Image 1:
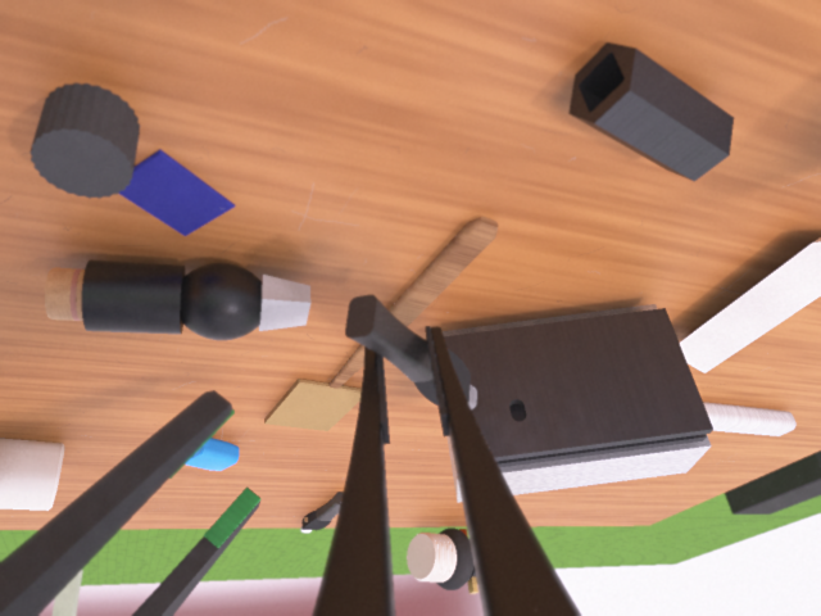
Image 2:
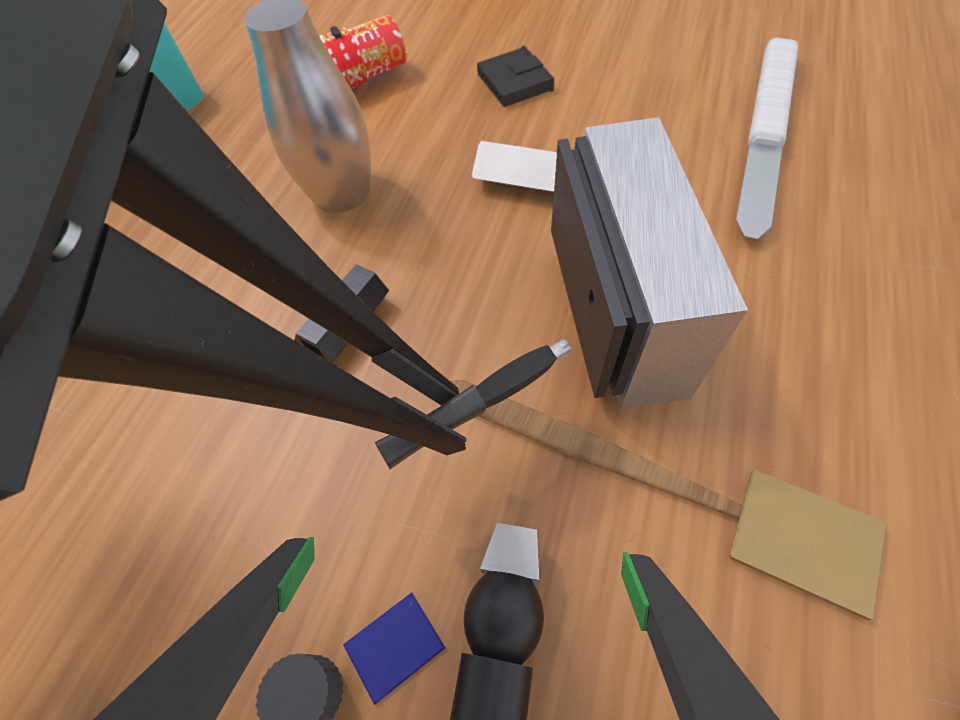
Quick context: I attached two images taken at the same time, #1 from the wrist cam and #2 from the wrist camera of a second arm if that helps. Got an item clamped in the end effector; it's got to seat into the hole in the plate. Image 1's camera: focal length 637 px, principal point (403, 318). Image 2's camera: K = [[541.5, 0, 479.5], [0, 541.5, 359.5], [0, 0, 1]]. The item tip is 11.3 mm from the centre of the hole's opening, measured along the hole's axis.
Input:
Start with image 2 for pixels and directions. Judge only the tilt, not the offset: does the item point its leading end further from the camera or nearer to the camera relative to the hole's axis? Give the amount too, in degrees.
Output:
16° further

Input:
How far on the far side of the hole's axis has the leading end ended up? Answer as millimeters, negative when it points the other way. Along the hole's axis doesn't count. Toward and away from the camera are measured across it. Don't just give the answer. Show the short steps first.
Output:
Image 2: leading end at (565, 347), hole at (591, 299)
Image 1: leading end at (470, 398), hole at (517, 410)
Let g be the gap along the axis, d the offset away from image 2's camera, and s the offset downward in image 2
s ≈ 13.5 mm
In image 2 it looks 9.3 mm out along the axis: 0.97 g + 0.22 d - 0.01 s = 9.3
In image 1 it looks 0.3 mm out along the axis: 0.42 g + 0.89 d + 0.16 s = 0.3
Solving: g = 11.4 mm, d = -7.5 mm
Answer: -7.5

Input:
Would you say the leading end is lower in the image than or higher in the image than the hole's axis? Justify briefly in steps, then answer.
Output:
Leading end at (565, 347), hole at (591, 299)
Gap along the axis ≈ 11.3 mm
Pushed straight in, it lands at (602, 341)
Its miss has a component of 43.7 px toward the bottom of the picture
Scale that way ≈ 3.24 px/mm
Offset = 43.7 / 3.24 = 13.5 mm
Answer: Lower

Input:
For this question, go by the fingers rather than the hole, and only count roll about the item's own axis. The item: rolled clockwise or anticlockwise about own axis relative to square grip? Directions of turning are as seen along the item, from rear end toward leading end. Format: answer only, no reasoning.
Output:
Clockwise

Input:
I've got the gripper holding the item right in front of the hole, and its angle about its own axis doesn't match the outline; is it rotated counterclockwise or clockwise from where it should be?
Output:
It's rotated 14° clockwise from where it should be.

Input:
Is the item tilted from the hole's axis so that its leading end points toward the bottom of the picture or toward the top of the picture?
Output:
Up

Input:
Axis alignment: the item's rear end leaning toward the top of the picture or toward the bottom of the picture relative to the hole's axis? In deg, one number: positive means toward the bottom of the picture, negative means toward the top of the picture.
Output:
+20
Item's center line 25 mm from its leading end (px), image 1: (434, 371)
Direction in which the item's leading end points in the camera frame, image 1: [0.48, 0.40, 0.78]
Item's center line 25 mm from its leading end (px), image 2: (496, 388)
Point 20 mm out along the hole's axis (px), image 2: (528, 308)
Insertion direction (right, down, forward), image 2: [0.99, -0.14, 0.01]
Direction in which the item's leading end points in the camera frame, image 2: [0.84, -0.48, 0.25]
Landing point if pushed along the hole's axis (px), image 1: (469, 413)
